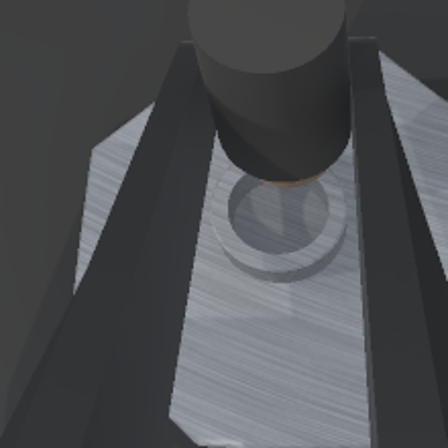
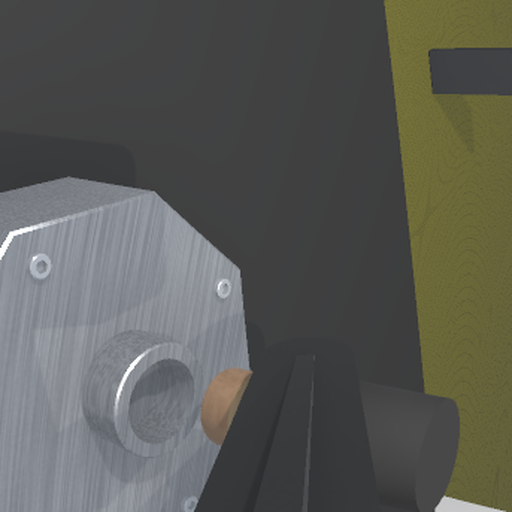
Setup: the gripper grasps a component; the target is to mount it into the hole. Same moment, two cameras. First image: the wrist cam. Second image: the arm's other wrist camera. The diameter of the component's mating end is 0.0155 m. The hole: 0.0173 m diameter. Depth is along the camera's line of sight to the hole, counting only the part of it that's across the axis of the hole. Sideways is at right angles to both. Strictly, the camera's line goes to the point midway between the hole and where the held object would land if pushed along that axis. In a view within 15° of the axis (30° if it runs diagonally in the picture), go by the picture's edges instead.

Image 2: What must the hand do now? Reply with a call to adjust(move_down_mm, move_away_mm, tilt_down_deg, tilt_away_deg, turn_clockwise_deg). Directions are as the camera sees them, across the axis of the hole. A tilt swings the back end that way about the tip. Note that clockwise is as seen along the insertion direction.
adjust(3.8, -7.6, 3, -2, 0)
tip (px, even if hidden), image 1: [288, 148]
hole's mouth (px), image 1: [278, 207]
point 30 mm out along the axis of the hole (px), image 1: [266, 146]
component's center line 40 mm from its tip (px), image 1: [267, 18]
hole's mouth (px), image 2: [163, 401]
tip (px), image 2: [225, 405]
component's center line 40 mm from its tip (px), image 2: [423, 453]
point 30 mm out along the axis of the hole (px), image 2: [292, 452]
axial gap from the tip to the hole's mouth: 8.3 mm
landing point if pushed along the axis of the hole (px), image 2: [194, 393]
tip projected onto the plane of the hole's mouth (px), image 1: [290, 164]
